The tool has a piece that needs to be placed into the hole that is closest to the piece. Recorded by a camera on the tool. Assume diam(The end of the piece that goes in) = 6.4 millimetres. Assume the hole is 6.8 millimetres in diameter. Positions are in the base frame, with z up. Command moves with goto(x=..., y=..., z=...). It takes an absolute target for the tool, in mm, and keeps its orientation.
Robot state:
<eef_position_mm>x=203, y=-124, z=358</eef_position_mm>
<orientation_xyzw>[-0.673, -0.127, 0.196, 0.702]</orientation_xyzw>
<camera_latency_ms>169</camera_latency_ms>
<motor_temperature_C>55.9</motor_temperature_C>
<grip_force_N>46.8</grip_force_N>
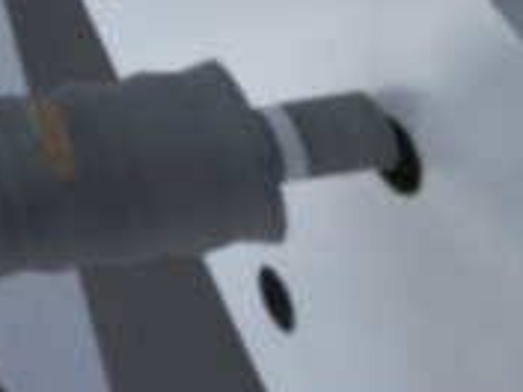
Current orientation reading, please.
[-0.673, -0.127, 0.196, 0.702]
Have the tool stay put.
goto(x=203, y=-124, z=358)
